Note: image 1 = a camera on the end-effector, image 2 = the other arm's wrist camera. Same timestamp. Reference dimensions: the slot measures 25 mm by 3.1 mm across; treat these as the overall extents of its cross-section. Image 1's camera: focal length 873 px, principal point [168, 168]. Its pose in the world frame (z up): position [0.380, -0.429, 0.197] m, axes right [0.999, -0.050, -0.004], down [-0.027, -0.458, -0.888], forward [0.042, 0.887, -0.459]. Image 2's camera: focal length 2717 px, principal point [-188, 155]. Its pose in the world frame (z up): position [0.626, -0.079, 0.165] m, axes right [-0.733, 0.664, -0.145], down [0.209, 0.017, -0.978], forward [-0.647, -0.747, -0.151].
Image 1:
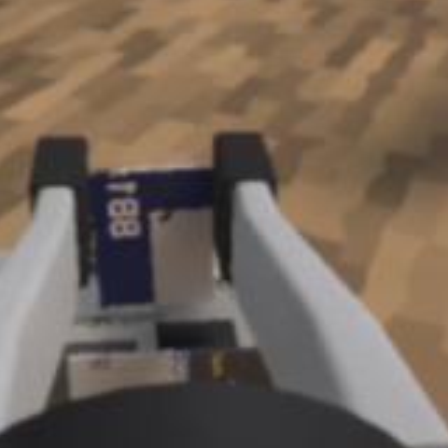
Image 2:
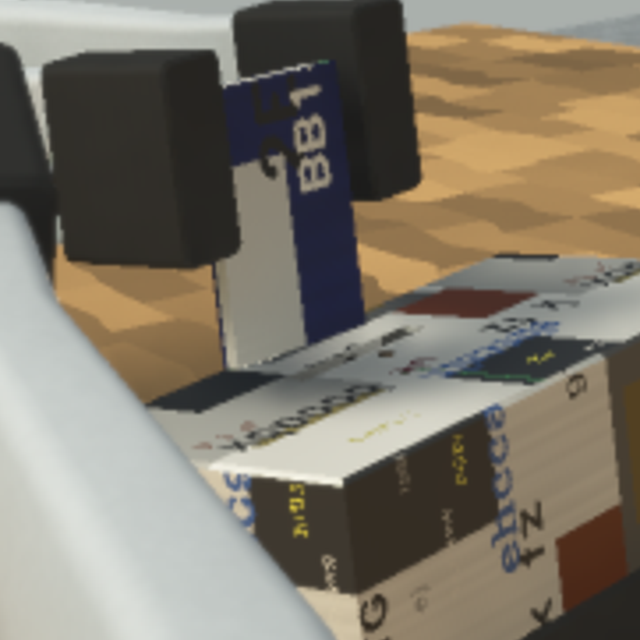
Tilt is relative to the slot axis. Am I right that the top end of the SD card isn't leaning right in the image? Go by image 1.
Yes

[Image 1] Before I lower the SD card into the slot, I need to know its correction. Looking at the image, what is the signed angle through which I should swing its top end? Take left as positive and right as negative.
-2°
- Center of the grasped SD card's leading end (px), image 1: [157, 301]
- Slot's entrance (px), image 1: [104, 318]
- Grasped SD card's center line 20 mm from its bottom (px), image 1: [152, 221]
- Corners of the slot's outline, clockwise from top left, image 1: [45, 317], [162, 311], [163, 320], [44, 326]
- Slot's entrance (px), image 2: [355, 352]
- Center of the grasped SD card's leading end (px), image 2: [296, 346]
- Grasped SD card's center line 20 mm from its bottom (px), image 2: [276, 177]
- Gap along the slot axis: 3.7 mm
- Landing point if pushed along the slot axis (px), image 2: [300, 377]
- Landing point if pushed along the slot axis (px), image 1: [157, 315]
